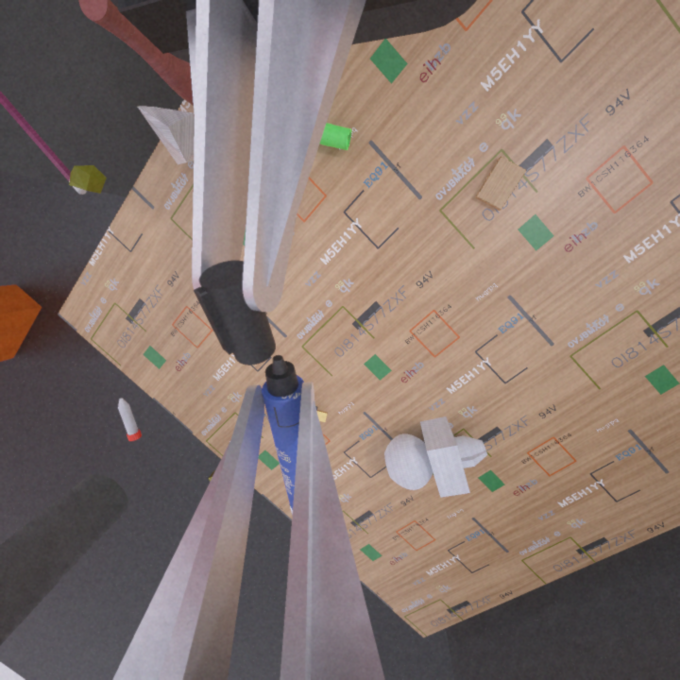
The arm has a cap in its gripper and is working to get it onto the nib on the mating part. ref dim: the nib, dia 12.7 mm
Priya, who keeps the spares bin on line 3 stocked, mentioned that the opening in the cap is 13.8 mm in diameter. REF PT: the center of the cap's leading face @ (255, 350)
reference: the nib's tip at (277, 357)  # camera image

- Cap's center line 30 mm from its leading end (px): (229, 283)
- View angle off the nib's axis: 54 degrees
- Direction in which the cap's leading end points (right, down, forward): [0.09, 0.70, 0.71]
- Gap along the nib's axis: 1.5 mm
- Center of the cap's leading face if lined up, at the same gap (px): (277, 354)
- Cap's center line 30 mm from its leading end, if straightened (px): (237, 276)
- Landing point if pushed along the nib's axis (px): (256, 353)

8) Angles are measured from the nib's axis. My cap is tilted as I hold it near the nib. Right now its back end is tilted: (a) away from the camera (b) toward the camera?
b

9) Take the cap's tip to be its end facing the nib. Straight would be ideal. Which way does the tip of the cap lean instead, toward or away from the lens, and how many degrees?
Away from the lens, 9°

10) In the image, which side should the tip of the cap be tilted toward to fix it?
Left

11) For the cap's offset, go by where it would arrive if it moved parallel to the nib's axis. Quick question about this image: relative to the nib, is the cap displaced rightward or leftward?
It's displaced leftward.

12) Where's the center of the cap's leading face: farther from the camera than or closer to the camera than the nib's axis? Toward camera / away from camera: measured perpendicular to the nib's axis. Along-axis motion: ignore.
Farther

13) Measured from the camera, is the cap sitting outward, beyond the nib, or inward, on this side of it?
Outward
